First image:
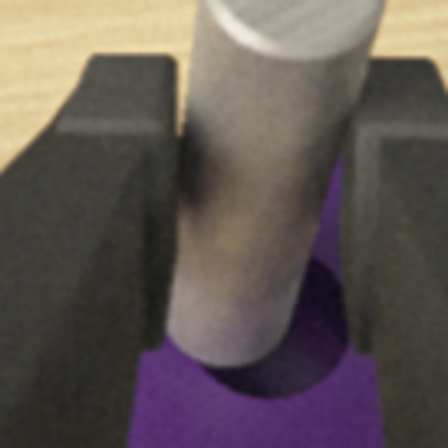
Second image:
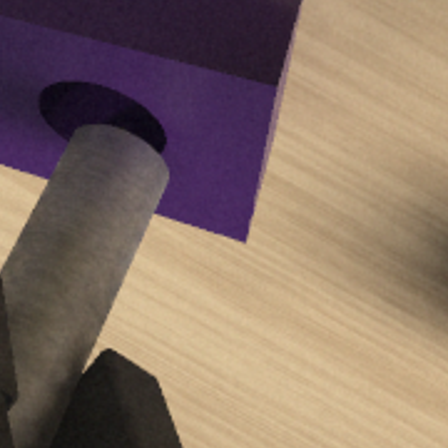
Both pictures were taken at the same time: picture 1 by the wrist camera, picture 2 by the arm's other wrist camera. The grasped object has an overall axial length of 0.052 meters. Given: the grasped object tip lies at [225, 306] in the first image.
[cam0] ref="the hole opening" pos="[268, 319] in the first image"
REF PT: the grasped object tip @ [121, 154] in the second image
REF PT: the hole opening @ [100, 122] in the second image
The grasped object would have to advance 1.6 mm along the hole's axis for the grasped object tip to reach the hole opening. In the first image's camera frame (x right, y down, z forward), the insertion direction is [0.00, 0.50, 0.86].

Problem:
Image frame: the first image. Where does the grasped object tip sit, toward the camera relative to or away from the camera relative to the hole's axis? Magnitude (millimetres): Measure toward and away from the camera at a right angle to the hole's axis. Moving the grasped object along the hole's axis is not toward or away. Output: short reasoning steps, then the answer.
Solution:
The first image: tip at [225, 306], hole at [268, 319]
The second image: tip at [121, 154], hole at [100, 122]
Let g be the gap along the axis, d the offset away from the first image's camera, and s the offset to the right in the first image
s ≈ -3.8 mm
In the first image it looks 1.0 mm out along the axis: 0.37 g + 0.93 d + 0.03 s = 1.0
In the second image it looks 2.4 mm out along the axis: 0.86 g + 0.47 d - 0.19 s = 2.4
Solving: g = 1.7 mm, d = 0.5 mm
Answer: away, 0.5 mm
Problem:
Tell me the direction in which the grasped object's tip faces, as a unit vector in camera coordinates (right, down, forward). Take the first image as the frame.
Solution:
[-0.09, 0.50, 0.86]
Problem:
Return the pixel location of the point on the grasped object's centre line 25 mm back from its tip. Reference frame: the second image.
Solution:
[22, 355]
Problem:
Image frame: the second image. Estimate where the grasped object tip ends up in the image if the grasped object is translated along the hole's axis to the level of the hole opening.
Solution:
[125, 142]
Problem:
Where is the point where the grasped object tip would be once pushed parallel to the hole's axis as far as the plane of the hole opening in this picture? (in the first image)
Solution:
[225, 313]
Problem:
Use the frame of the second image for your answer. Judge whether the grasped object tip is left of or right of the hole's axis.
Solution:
right
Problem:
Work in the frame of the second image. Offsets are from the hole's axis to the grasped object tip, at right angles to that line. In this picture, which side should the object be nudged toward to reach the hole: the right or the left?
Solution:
It should be nudged toward the left.
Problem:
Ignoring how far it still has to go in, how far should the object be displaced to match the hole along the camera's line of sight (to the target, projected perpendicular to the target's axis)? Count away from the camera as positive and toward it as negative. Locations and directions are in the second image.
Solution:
-2.0 mm
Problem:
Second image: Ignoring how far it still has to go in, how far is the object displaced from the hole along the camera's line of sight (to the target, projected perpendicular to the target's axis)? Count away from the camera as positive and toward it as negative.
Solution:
+2.0 mm
